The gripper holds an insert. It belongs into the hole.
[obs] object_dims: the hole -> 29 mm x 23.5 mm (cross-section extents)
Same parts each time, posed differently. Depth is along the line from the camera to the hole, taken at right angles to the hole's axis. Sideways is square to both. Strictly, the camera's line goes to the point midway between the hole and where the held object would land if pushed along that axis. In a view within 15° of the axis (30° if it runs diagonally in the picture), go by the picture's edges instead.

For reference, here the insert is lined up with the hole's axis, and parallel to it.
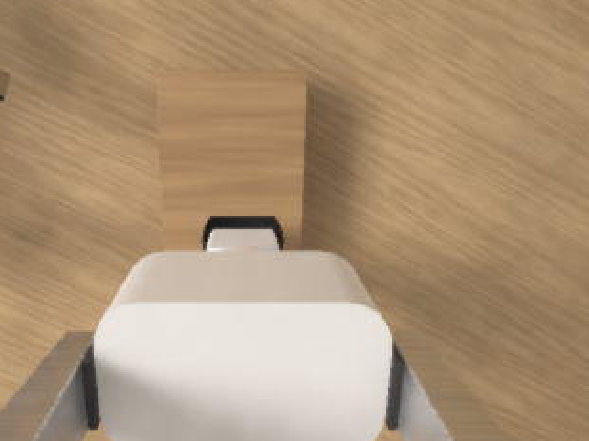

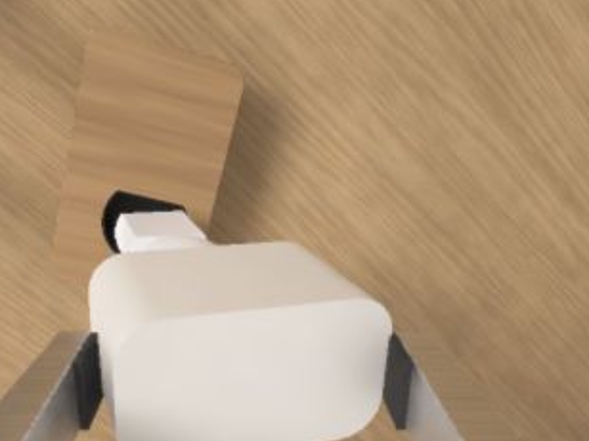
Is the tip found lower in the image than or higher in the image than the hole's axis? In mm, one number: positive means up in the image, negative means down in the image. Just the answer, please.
-0.7
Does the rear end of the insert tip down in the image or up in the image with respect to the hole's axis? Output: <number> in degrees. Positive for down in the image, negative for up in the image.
3
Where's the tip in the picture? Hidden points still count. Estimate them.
x=152, y=231
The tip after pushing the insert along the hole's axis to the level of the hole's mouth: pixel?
x=151, y=226
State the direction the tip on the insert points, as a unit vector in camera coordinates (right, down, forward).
[-0.33, -0.42, 0.85]

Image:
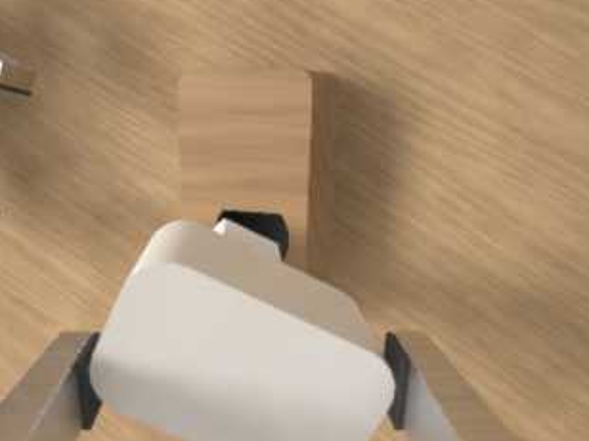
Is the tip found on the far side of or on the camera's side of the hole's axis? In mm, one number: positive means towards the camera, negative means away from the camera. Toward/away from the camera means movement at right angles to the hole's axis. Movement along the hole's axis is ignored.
1.9
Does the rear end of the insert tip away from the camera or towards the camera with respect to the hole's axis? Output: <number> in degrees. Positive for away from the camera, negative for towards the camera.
-20
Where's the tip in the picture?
x=242, y=248
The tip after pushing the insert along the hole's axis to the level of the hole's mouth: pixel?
x=257, y=240
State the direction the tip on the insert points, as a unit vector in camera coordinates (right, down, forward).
[0.00, -0.36, 0.93]
